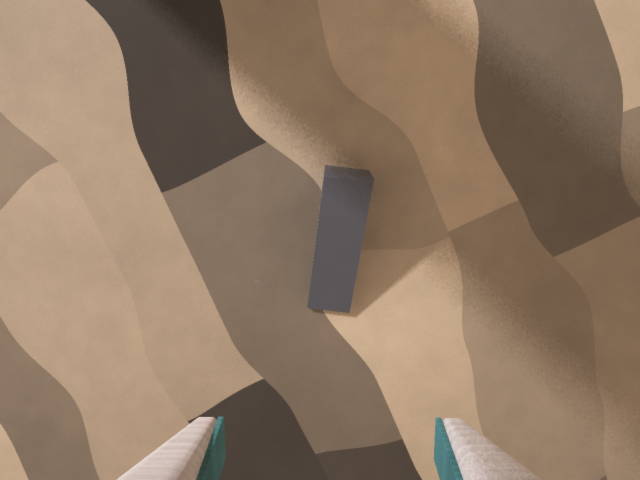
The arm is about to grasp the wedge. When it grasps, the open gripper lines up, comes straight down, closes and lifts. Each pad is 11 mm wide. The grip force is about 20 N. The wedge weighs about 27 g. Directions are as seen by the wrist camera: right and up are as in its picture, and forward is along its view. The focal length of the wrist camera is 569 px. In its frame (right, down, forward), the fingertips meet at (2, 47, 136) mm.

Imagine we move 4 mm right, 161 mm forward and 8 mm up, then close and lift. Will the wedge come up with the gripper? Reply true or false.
false

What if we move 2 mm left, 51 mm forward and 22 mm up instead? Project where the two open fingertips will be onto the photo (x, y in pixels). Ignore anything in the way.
(243, 317) and (395, 317)
